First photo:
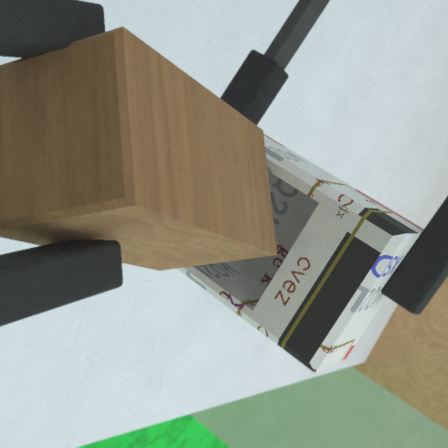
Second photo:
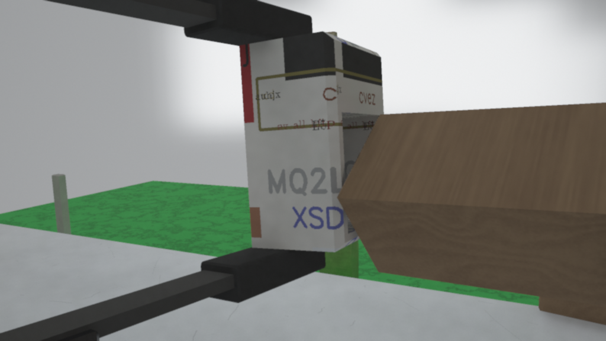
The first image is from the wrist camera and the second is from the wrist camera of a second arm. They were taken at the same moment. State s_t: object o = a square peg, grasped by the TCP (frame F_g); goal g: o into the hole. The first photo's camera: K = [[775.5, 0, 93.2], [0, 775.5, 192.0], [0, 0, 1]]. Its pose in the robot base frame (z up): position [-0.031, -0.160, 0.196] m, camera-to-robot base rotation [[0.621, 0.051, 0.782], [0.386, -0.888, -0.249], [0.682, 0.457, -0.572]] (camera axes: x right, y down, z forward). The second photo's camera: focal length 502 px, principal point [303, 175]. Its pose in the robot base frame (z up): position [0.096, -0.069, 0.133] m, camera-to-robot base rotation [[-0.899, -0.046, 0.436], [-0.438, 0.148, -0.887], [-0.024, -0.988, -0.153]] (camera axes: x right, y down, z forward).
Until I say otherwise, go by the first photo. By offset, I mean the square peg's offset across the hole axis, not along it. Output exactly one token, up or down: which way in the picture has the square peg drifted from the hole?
up

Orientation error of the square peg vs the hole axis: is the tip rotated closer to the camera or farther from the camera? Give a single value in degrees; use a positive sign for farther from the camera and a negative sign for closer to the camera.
2.3

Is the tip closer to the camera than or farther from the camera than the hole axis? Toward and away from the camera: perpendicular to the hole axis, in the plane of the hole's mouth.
Farther

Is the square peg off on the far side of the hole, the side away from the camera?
Yes

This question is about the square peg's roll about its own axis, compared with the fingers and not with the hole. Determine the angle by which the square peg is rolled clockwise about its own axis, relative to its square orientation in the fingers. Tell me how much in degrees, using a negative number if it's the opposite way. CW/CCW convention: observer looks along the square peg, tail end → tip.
-8.1

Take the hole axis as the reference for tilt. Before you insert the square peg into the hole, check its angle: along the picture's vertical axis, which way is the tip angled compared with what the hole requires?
Down
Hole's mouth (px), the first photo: [234, 223]
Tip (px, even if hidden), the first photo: [212, 202]
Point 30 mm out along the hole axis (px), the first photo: [177, 221]
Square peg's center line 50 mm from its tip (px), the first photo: [112, 159]
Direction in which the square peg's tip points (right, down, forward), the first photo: [0.51, 0.18, 0.84]
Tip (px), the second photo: [375, 193]
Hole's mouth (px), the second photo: [366, 169]
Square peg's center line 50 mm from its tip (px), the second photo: [581, 203]
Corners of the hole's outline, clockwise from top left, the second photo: [341, 112], [382, 115], [386, 215], [348, 233]
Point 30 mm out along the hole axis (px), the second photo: [478, 165]
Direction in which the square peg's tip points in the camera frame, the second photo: [-0.81, -0.02, 0.59]
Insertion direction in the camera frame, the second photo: [-0.88, 0.02, 0.47]
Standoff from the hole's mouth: 3 mm
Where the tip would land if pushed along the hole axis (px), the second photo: [365, 193]
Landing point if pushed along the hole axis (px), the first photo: [217, 203]
